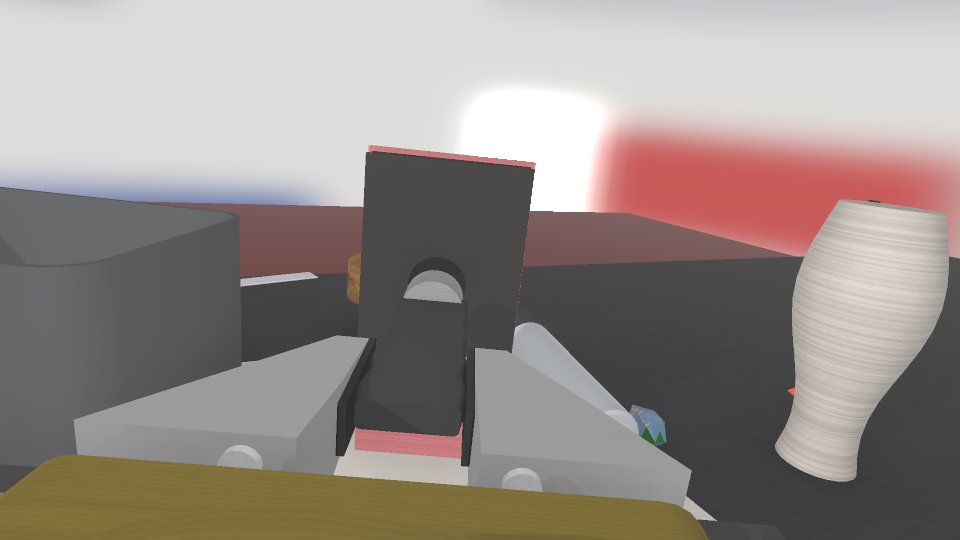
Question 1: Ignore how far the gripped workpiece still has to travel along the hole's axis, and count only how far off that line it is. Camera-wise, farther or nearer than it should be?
Nearer
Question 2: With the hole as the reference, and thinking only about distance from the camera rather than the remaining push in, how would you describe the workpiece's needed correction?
Further from the camera
